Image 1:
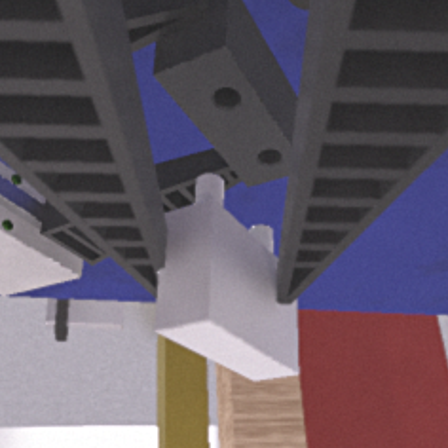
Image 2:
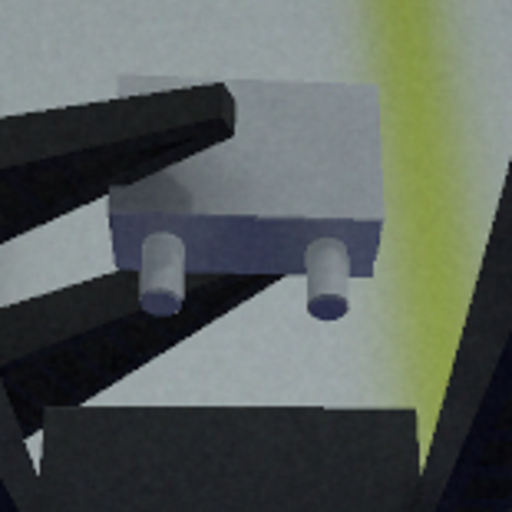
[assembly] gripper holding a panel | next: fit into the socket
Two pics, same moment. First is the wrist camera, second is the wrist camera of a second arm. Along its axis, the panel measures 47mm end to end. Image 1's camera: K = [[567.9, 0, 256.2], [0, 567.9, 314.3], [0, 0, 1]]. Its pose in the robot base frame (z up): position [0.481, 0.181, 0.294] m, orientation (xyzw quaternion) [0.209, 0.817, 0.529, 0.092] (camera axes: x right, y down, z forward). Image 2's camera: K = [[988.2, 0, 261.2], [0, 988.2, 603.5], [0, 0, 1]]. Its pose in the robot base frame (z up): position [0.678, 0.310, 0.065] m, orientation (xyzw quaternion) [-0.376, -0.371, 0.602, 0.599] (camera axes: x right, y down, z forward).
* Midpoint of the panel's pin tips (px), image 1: (237, 206)
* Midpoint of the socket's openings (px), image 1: (250, 130)
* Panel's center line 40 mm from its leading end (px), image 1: (234, 331)
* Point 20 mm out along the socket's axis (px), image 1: (249, 183)
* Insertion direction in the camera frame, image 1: [0.01, -0.93, 0.38]
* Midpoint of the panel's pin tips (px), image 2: (244, 307)
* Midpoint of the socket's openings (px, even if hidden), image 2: (247, 451)
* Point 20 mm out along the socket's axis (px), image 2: (247, 354)
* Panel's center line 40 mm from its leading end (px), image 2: (247, 138)
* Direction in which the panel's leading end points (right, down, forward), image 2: [-0.01, 0.93, -0.36]
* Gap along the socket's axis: 27.6 mm
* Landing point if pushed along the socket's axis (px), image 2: (243, 441)
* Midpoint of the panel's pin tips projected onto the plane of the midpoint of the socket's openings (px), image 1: (239, 133)
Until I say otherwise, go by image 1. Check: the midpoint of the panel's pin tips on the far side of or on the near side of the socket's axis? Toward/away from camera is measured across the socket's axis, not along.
Far side
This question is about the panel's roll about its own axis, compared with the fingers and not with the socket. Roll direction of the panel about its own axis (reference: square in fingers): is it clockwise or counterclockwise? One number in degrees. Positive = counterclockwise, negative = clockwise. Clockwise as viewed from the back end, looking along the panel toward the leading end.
30
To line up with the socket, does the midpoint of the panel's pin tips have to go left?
No
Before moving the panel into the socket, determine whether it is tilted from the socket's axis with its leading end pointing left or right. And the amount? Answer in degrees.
0°
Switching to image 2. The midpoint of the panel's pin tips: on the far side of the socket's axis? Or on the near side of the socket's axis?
Near side
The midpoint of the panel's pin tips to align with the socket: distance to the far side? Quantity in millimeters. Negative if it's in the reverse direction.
3.6
